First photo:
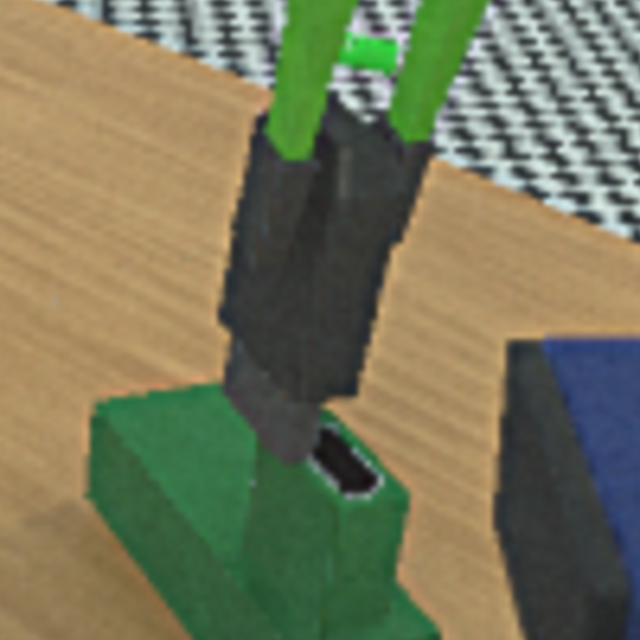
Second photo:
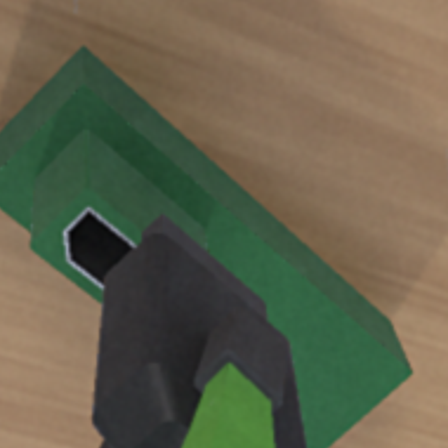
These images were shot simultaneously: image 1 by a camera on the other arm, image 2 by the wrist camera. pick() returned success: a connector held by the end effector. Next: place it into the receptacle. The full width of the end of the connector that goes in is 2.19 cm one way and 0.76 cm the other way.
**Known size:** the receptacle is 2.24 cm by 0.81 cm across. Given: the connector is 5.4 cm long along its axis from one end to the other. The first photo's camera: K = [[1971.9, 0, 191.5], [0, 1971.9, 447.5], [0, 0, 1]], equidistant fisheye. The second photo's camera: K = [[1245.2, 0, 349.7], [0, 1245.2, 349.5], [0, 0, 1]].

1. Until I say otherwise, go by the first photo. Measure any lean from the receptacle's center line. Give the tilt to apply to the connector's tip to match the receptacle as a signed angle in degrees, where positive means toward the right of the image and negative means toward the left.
+4°
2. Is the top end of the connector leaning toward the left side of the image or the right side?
Right side
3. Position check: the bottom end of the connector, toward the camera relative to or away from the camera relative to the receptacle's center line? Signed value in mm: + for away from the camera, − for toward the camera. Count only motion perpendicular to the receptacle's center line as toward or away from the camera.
1.4
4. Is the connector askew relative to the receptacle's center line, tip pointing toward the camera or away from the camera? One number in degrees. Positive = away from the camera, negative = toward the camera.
0
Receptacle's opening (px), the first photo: (334, 456)
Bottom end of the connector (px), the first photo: (270, 425)
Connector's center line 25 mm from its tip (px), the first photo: (299, 288)
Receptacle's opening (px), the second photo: (126, 272)
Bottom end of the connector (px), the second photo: (197, 273)
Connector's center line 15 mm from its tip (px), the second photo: (199, 321)
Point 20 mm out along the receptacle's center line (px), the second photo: (130, 336)
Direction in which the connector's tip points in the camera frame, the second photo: [-0.12, -0.51, 0.85]
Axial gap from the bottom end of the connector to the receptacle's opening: 3.1 mm
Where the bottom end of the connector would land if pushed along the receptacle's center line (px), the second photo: (196, 264)
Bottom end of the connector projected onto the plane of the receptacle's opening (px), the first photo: (268, 441)
